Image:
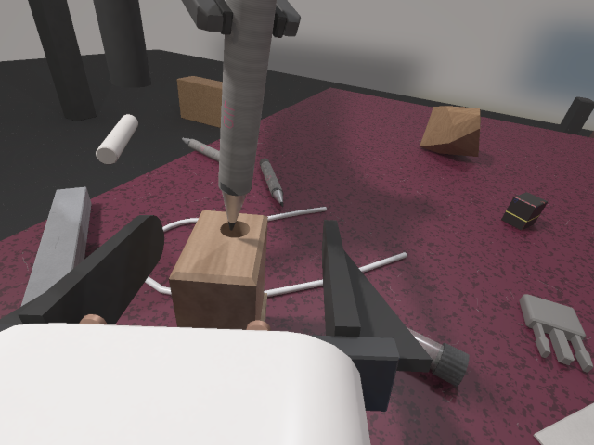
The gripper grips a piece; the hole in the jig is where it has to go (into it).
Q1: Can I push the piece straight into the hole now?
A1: Not yet. Tilt the piece's upper end 4 deg to the left and 10 deg further from the camera, pivoting on its leading end. Shift the piece 1.4 mm to the right and 5.9 mm further from the camera. Then slide it straight in.

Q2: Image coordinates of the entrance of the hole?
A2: (235, 228)

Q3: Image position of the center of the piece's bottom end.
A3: (231, 229)

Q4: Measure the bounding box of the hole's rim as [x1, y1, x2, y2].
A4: [220, 220, 249, 237]

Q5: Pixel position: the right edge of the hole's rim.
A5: (249, 228)

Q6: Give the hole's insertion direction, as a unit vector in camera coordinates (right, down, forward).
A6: [-0.10, 0.82, 0.56]

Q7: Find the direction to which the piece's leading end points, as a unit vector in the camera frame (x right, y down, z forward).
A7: [-0.20, 0.71, 0.68]

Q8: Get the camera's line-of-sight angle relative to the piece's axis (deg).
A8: 44 deg

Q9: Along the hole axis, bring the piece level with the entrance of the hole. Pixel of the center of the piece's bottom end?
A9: (231, 238)

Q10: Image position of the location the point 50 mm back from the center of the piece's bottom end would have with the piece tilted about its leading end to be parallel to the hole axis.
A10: (227, 82)
